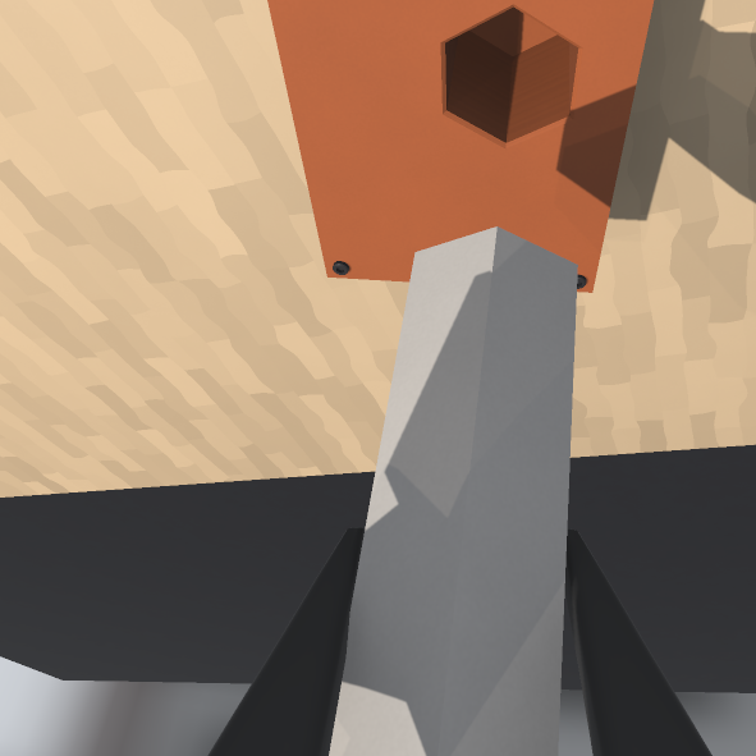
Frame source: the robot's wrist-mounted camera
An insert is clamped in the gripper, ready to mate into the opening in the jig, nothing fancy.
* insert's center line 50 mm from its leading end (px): (469, 519)
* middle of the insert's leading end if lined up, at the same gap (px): (494, 271)
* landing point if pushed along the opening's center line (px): (509, 93)
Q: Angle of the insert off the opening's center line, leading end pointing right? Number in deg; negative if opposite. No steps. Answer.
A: 1
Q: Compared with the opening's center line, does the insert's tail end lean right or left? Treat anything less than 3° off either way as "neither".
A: neither
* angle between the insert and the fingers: 33°
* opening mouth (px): (509, 82)
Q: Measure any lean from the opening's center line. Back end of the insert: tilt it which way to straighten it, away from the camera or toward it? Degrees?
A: Toward the camera, 6°
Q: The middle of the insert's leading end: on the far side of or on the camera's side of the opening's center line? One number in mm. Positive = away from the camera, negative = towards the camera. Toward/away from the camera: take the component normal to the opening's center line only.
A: 3.0
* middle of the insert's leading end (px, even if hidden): (495, 282)
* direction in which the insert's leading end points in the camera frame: [0.11, -0.86, 0.49]
